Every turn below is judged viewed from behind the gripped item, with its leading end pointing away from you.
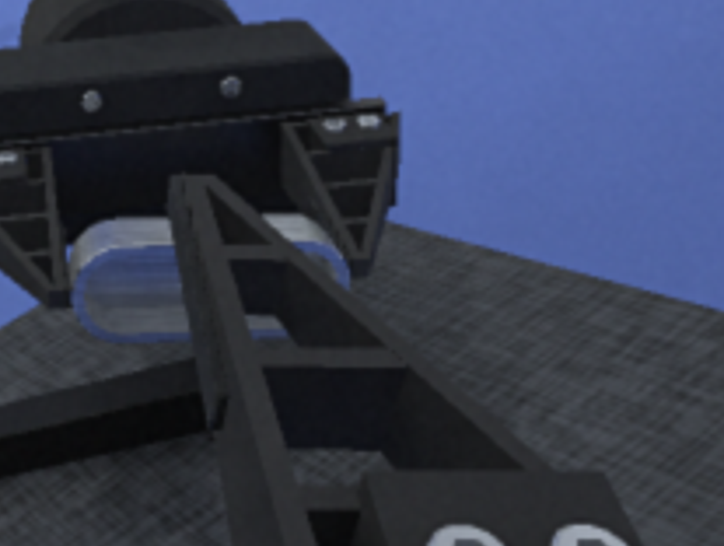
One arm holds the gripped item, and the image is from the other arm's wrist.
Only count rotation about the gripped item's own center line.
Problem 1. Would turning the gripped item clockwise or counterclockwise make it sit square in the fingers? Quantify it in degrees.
clockwise, 5°

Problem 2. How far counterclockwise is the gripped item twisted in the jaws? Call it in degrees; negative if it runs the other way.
5

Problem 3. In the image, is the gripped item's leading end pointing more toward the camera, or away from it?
toward
